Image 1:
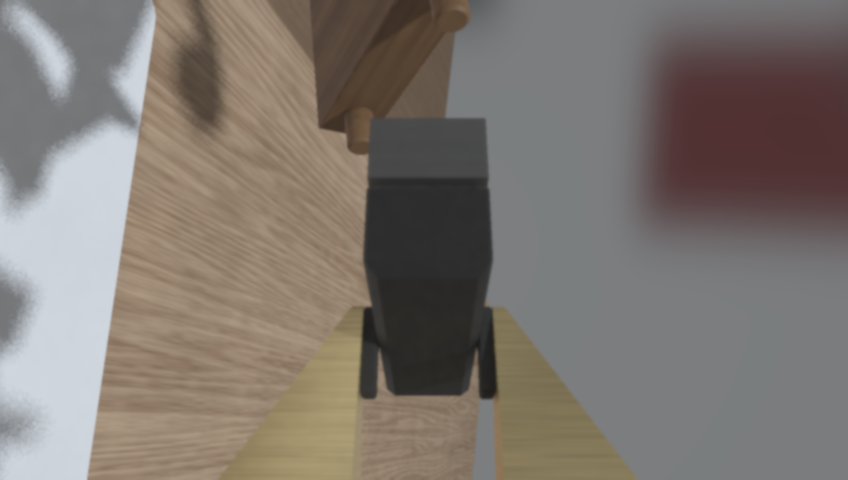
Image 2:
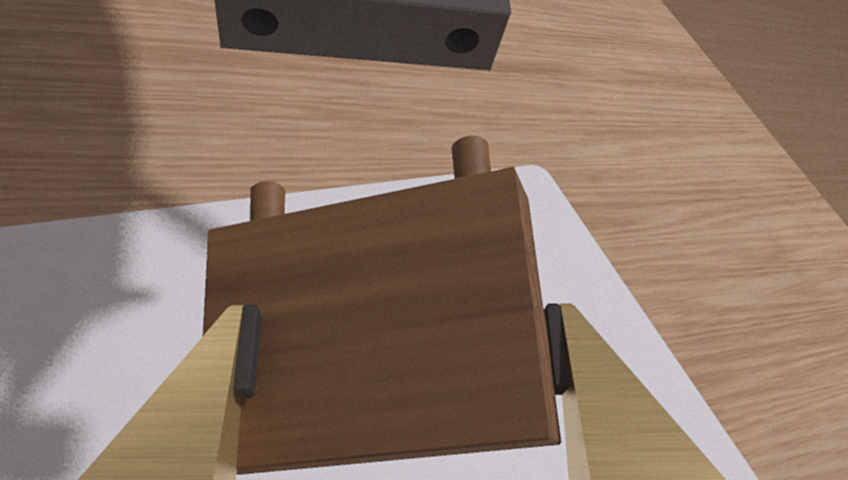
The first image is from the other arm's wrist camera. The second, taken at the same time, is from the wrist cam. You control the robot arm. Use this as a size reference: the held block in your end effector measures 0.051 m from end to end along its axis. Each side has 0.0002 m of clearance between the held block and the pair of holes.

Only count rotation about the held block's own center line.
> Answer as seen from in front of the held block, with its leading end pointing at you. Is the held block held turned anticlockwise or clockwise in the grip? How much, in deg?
20° clockwise
